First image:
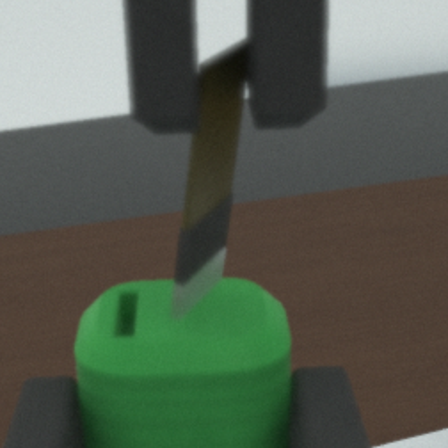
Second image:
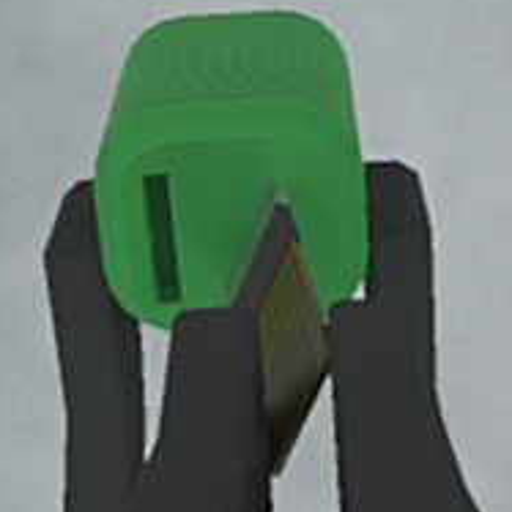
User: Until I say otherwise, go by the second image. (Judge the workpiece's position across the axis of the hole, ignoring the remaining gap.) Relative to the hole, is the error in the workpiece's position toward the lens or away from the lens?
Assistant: Toward the lens
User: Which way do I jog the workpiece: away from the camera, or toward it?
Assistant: away
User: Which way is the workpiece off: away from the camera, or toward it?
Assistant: toward
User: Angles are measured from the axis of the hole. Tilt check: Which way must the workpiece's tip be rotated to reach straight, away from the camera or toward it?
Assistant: The tip must be rotated 5.1° away from the camera.
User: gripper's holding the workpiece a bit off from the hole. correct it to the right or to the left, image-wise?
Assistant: to the left
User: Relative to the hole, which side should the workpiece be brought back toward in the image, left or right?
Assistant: Left
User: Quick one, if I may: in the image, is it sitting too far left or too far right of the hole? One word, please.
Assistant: right
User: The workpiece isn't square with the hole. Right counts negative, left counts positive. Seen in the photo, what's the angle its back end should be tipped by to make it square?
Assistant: 9.2°
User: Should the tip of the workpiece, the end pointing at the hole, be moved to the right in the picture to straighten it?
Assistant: Yes
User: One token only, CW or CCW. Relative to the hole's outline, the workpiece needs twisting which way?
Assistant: CCW
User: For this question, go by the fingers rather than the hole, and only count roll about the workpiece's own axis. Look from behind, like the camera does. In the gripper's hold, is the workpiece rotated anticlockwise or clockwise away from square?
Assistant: It's rotated clockwise by 25.8 degrees.
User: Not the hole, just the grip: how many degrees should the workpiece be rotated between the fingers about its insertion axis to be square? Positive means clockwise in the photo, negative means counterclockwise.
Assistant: -25.8°
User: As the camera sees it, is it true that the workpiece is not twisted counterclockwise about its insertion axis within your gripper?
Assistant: Yes
